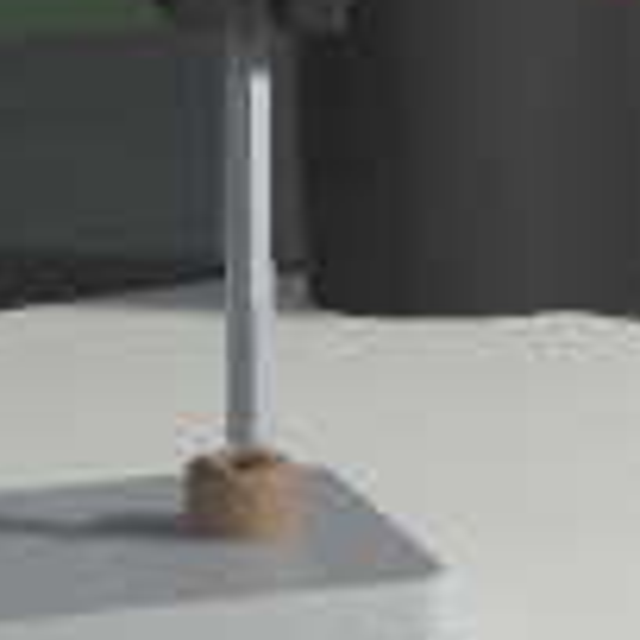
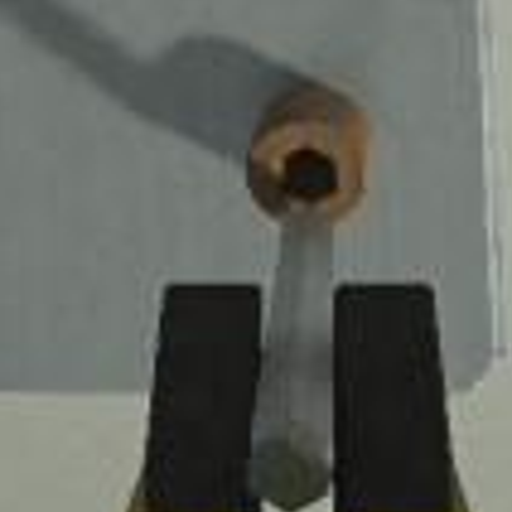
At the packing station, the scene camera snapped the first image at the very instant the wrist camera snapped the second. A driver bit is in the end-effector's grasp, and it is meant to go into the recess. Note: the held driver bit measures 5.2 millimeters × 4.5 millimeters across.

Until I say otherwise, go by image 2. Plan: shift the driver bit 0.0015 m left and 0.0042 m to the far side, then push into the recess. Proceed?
No. That move goes the wrong way. Tilt the driver bit's tail end 19 degrees to the far side, pivoting on its tip. Twist it 4 degrees counterclockwise, as seen from its tail end. Move the driver bit 0.0015 m left and 0.0042 m to the near side. Then guide it straight in.
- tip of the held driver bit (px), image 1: (249, 446)
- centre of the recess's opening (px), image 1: (237, 461)
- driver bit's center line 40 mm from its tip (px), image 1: (246, 62)
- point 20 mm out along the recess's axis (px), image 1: (228, 274)
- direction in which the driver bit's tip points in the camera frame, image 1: [0.00, 1.00, 0.03]
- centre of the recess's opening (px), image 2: (305, 175)
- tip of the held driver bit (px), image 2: (308, 233)
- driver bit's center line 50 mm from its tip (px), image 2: (298, 364)
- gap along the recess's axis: 0.0026 m
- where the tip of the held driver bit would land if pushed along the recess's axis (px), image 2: (311, 220)
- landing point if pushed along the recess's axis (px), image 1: (250, 471)
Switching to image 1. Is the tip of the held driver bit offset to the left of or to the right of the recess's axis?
right
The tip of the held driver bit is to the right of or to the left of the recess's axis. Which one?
right
